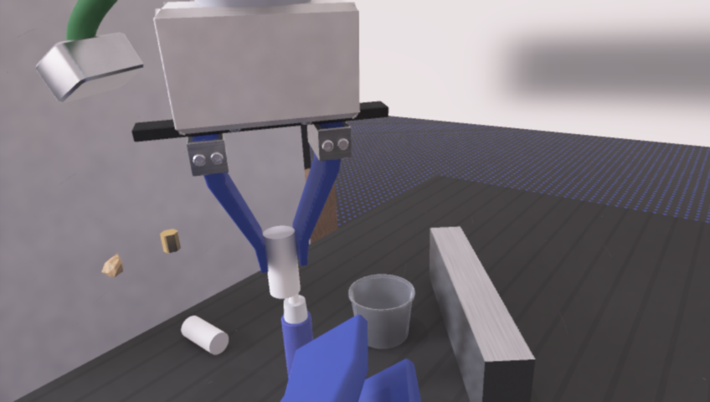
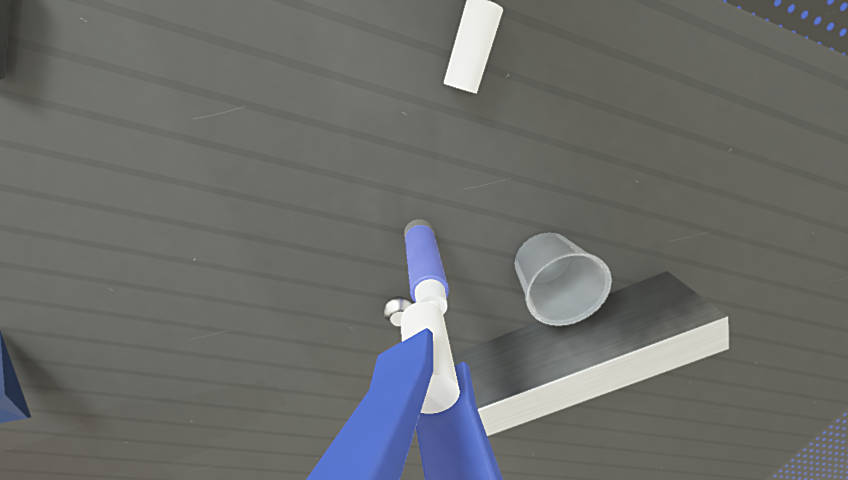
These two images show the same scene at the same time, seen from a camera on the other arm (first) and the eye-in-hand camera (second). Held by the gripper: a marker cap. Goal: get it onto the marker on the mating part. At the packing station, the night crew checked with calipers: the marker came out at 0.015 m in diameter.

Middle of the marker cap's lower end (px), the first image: (285, 290)
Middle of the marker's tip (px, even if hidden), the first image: (293, 289)
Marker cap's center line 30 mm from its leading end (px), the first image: (280, 246)
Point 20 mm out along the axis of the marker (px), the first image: (290, 261)
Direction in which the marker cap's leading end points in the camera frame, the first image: [0.04, 0.93, 0.35]
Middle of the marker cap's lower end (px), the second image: (422, 318)
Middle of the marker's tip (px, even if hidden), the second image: (434, 318)
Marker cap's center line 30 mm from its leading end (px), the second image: (429, 372)
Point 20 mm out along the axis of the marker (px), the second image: (440, 351)
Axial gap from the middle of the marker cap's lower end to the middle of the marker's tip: 0.0022 m
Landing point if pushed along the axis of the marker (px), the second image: (421, 315)
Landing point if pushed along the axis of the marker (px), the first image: (285, 293)

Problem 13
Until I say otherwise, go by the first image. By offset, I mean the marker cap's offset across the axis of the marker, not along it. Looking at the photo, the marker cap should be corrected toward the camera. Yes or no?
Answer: No

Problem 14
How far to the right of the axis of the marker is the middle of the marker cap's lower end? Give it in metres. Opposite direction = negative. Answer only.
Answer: -0.0049

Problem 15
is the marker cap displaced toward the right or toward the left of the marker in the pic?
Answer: toward the left
